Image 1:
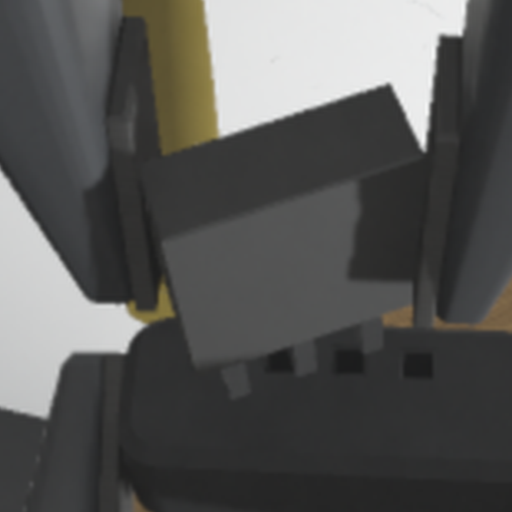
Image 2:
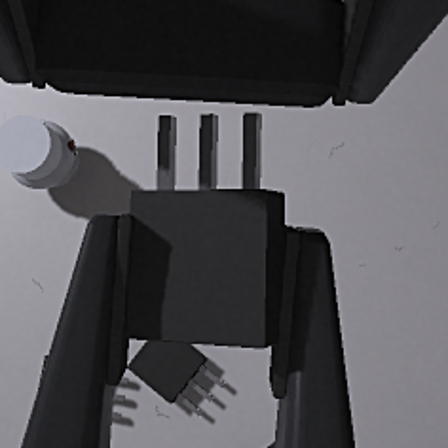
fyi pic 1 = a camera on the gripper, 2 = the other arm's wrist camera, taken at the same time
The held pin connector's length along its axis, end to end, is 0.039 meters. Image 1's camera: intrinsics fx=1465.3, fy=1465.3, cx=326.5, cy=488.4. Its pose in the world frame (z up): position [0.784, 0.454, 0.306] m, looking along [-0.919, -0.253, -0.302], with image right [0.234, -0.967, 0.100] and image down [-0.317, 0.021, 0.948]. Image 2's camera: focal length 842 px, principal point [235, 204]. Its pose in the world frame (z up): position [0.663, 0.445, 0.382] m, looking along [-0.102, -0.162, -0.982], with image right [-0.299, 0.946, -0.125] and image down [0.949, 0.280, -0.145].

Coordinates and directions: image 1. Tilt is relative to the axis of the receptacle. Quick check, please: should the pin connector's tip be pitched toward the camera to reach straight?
Yes

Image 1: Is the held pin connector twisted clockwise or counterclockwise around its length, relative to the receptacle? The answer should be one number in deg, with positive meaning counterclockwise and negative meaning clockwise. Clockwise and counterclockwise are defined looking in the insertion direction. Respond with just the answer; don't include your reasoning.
+23

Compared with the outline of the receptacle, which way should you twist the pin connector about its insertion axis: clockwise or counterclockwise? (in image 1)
Twist it clockwise.

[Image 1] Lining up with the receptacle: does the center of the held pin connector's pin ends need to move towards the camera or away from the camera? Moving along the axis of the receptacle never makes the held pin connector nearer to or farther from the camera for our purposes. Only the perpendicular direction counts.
away

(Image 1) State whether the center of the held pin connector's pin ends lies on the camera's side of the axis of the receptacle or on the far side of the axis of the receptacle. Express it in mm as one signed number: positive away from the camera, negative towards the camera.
-2
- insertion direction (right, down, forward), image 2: [0.06, -1.00, -0.01]
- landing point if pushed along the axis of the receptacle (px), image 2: [210, 97]

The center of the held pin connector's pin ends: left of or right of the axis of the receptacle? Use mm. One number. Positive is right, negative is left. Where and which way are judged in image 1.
-5

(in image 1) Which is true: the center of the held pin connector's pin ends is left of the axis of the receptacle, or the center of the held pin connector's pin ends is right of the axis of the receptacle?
left
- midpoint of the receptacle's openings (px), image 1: [349, 360]
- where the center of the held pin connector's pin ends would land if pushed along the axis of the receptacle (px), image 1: [304, 378]
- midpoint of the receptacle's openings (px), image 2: [181, 97]

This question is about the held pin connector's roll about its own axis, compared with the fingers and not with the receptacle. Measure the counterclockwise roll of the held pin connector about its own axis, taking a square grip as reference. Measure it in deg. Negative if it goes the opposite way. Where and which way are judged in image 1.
+23
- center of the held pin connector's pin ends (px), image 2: [209, 114]

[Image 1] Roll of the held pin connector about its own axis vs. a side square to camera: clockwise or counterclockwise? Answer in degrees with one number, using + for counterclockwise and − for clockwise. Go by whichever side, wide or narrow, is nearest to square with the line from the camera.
+13
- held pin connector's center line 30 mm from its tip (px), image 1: [285, 216]
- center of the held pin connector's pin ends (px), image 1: [303, 365]
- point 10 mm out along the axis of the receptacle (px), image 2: [178, 154]
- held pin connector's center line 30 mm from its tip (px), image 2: [205, 288]
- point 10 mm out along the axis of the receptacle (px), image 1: [350, 313]

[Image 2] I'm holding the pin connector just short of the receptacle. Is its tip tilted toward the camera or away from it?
Away from the camera.

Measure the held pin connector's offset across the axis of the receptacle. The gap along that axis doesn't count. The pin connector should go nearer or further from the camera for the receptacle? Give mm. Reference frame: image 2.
Further, 3 mm.
